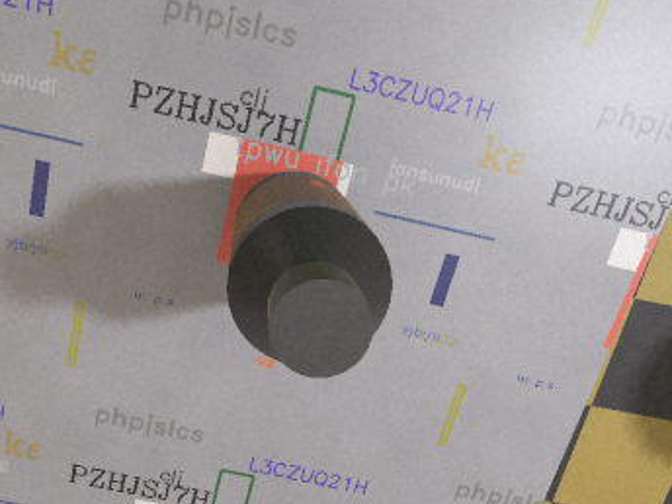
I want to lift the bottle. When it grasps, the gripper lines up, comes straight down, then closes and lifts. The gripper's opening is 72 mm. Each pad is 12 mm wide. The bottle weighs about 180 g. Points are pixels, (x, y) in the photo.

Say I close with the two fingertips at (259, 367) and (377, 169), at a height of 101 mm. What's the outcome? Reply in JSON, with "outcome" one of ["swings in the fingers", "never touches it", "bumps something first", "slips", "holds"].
{"outcome": "holds"}
